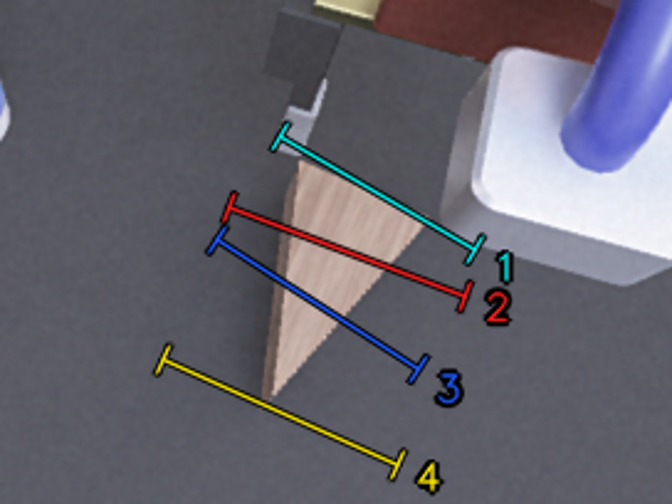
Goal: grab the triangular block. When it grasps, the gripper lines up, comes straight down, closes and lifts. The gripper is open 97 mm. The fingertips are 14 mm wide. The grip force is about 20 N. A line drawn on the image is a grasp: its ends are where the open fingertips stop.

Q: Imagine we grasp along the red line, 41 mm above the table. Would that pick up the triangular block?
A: No
